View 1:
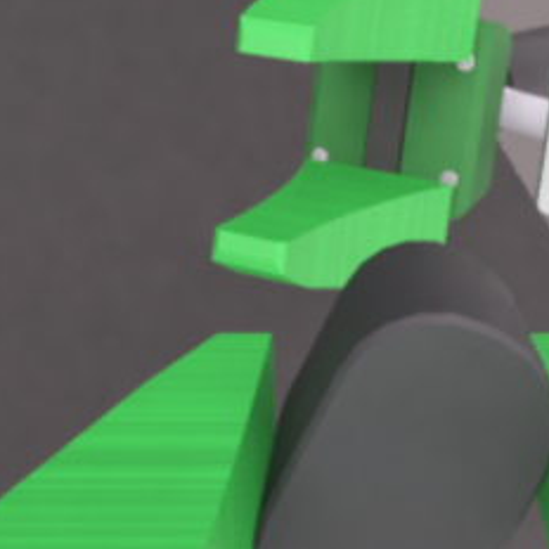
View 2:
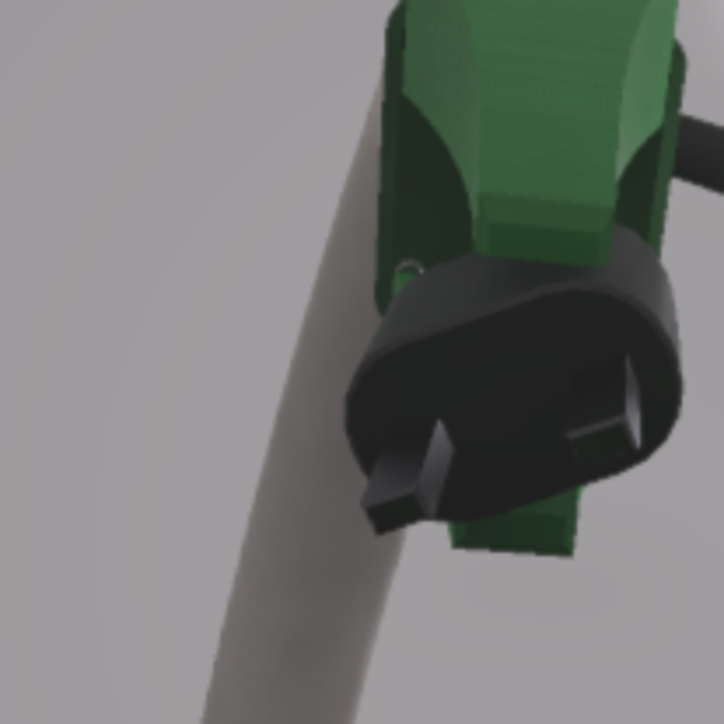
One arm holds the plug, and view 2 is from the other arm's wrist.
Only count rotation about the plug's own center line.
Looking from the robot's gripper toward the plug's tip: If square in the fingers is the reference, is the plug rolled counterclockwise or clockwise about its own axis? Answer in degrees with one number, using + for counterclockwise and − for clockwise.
-27
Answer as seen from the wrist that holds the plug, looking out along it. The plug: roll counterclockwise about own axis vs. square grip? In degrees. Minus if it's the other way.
-27
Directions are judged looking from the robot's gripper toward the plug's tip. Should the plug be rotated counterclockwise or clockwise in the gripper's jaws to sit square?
Counterclockwise
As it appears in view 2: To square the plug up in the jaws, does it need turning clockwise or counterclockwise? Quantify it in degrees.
Clockwise, 27°
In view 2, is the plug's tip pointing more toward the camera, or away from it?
Toward
